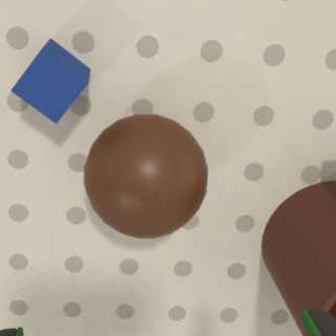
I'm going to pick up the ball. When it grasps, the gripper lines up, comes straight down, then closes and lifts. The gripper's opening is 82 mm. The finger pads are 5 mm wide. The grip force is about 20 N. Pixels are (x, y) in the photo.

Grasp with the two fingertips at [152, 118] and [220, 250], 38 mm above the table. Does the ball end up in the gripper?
No.
